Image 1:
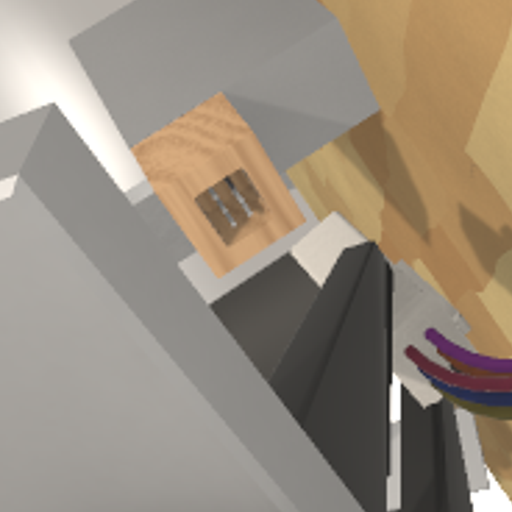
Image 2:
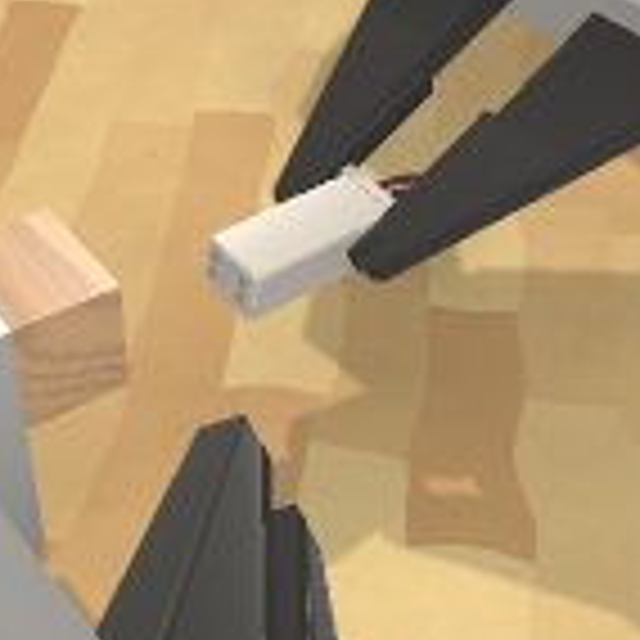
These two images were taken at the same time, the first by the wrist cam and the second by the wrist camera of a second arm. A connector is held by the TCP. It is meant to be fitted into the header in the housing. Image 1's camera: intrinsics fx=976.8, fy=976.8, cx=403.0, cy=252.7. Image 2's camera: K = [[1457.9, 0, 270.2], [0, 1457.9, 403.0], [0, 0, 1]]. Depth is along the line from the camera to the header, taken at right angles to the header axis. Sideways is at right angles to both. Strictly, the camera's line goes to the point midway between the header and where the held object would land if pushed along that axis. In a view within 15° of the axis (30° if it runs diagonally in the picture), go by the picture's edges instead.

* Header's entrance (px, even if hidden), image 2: (88, 295)
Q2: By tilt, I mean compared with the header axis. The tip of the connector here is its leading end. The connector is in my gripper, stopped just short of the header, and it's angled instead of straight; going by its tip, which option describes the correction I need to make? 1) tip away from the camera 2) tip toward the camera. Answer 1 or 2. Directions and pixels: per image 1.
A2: 2
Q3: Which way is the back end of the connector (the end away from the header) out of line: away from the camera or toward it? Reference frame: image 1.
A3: Toward it
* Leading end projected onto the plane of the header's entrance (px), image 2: (93, 338)
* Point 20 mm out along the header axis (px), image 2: (217, 242)
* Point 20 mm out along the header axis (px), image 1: (282, 278)
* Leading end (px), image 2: (229, 280)
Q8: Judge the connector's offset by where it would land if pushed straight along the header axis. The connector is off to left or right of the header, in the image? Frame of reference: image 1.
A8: Right
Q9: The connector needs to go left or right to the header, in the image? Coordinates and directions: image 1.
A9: Left
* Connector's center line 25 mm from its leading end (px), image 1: (418, 342)
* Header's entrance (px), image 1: (235, 208)
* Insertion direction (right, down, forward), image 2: [-0.83, 0.39, -0.40]
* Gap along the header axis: 21.8 mm
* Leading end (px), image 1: (333, 254)
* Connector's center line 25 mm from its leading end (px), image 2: (359, 216)
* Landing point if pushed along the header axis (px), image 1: (276, 181)
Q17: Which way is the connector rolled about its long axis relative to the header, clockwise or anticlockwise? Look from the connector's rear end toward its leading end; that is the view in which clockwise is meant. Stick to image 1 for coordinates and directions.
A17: Anticlockwise
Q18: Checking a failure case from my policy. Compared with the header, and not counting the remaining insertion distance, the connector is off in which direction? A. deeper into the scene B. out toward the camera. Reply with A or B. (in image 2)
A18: A
